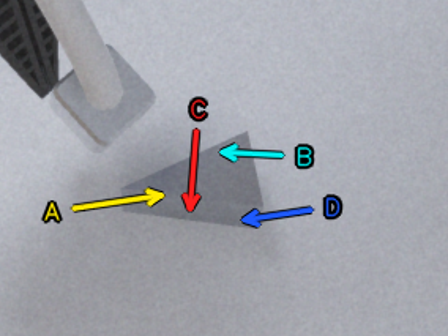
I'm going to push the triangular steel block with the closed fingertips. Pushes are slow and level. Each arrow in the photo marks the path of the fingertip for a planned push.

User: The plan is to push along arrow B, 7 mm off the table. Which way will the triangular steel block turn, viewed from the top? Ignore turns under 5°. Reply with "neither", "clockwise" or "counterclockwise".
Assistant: counterclockwise
